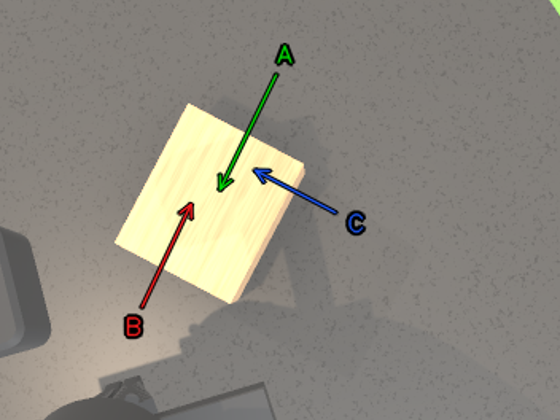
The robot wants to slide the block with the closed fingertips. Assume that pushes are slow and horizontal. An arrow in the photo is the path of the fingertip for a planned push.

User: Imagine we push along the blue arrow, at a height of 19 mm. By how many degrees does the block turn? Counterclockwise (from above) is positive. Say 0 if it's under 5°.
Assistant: 28

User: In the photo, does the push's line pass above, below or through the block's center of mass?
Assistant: Above it

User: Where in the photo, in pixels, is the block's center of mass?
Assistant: (214, 206)

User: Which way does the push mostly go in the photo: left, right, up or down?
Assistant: left

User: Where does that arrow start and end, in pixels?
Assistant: From (335, 212) to (255, 170)
